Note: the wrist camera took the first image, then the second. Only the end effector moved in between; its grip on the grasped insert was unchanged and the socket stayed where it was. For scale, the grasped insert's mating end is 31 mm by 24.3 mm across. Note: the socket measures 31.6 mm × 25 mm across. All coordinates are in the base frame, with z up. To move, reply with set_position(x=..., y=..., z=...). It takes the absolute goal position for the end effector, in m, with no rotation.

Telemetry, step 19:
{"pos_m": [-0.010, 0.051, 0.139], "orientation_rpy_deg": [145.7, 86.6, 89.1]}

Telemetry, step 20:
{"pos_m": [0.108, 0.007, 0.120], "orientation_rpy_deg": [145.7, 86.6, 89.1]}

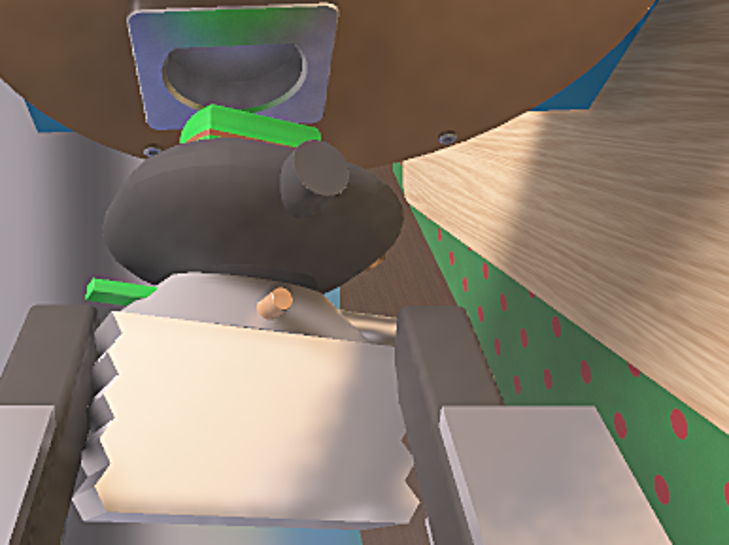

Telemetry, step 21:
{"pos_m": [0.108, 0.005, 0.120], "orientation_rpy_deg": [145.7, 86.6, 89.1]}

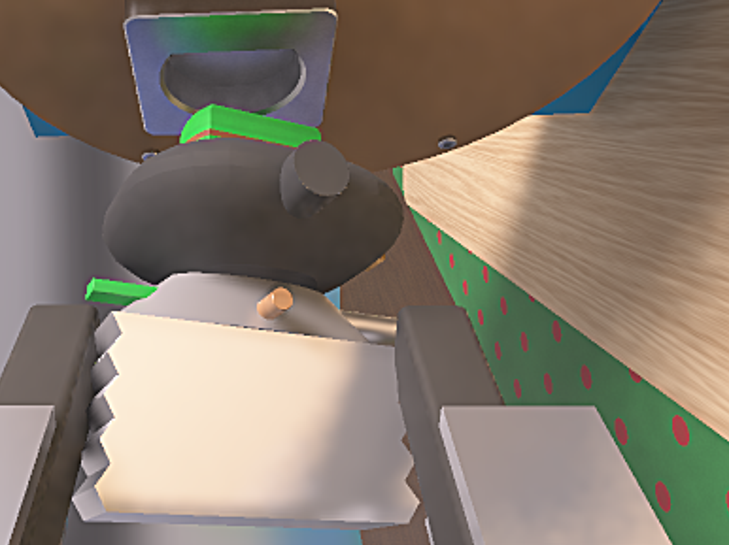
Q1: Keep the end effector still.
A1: set_position(x=0.108, y=0.005, z=0.120)
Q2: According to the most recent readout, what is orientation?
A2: [145.7, 86.6, 89.1]
